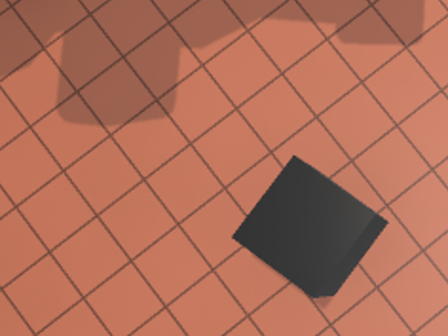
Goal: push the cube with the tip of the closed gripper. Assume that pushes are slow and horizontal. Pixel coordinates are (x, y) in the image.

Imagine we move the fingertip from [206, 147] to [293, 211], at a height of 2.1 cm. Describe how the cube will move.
It slides along with almost no turn.
